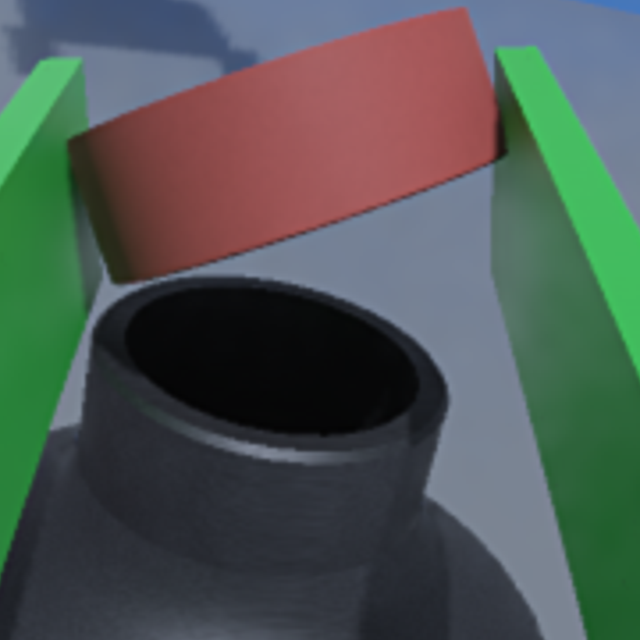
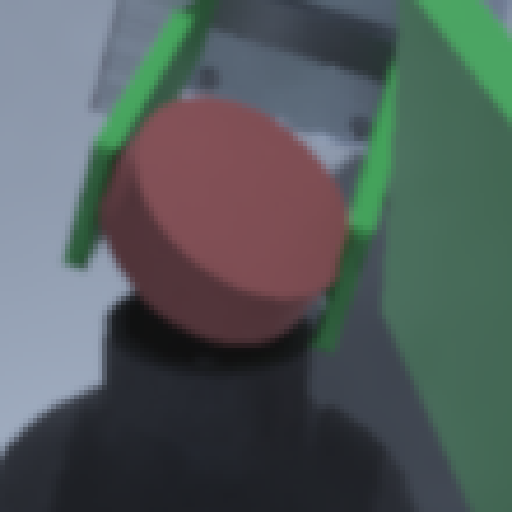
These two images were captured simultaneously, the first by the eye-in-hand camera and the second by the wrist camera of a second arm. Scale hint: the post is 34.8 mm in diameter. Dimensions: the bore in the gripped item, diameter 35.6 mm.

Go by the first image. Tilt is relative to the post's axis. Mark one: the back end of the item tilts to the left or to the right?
left
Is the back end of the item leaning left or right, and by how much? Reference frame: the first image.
Left, 31°
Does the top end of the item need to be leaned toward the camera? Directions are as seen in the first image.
Yes
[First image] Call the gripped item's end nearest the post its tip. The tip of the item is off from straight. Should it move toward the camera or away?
away
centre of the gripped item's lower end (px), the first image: (312, 215)
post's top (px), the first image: (273, 354)
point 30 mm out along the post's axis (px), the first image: (336, 53)
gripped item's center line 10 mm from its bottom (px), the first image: (277, 111)
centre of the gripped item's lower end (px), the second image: (206, 242)
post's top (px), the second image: (209, 321)
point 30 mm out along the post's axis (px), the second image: (216, 152)
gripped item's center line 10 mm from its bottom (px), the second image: (235, 207)
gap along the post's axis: 14.4 mm
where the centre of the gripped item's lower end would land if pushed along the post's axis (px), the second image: (202, 322)
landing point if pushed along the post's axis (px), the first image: (283, 353)
